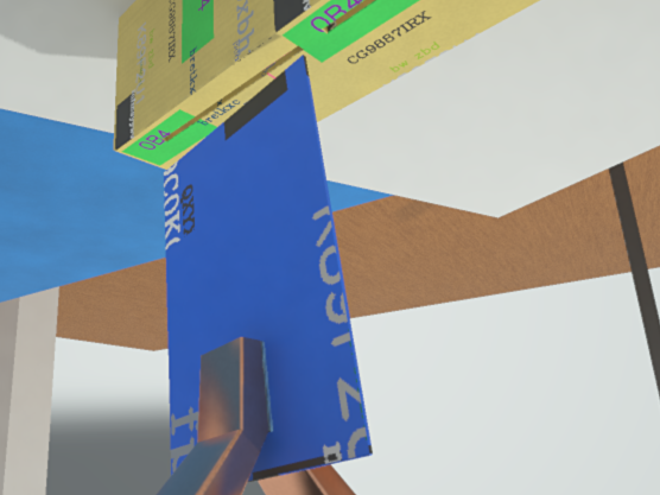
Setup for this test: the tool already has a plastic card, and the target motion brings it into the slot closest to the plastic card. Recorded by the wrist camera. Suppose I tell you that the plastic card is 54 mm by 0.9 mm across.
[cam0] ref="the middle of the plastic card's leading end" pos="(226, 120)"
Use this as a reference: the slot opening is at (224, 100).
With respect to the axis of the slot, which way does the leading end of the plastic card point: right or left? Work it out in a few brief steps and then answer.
Leading end at (226, 120)
50 mm back along its center line: (242, 304)
If it were straight, that would be at (230, 315)
The difference has a component of 11.5 px right
At about 4.57 px/mm, that's 11.5 / 4.57 = 2.5 mm
Its rear end leans asin(2.5 / 50) = 3° that way, so its leading end points left
Answer: Left
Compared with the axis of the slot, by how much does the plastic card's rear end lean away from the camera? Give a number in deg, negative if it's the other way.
-9
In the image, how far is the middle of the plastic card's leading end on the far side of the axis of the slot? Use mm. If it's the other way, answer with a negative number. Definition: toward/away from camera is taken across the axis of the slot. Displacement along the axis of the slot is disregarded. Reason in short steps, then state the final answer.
Leading end at (226, 120), slot at (224, 100)
Gap along the axis ≈ 8.3 mm
Pushed straight in, it lands at (226, 91)
Its miss has a component of 8.6 px towards the camera
Scale that way ≈ 2.33 px/mm
Offset = 8.6 / 2.33 = 3.7 mm
Answer: -3.7
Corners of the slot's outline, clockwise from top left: (163, 139), (296, 47), (300, 51), (168, 141)
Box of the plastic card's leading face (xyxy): [166, 57, 301, 170]
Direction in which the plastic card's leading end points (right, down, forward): [-0.12, -0.91, 0.40]
